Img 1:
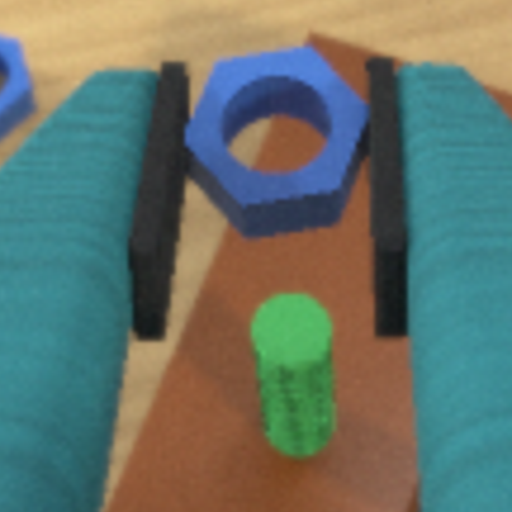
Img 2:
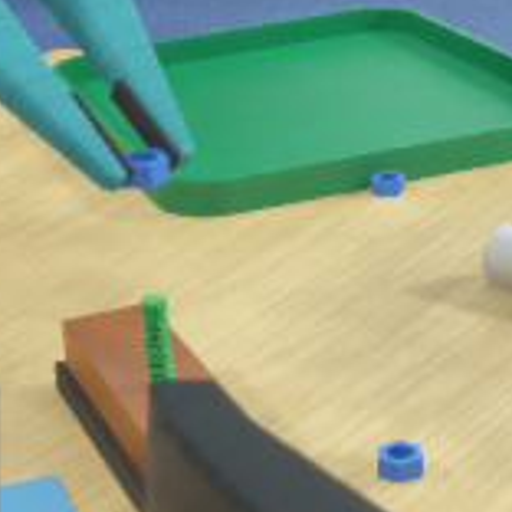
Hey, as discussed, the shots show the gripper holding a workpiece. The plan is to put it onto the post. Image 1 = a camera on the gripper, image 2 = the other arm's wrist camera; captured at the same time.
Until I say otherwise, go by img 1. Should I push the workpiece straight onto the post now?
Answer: Yes. It's lined up and straight, so slide it straight on.
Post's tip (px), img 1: [291, 328]
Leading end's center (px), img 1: [279, 163]
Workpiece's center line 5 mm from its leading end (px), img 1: [276, 124]
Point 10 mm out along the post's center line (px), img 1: [287, 274]
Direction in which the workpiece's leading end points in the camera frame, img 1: [0.04, 0.43, 0.90]
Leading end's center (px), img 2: [144, 181]
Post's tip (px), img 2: [153, 298]
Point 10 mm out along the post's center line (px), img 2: [150, 254]
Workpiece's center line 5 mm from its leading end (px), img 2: [142, 158]
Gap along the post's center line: 0.0263 m
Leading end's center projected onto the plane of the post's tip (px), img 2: [154, 298]
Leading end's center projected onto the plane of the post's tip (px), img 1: [291, 326]
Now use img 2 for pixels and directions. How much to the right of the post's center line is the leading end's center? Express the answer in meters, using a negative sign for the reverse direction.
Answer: +0.0001
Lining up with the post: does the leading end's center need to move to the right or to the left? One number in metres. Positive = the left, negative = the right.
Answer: +0.0001
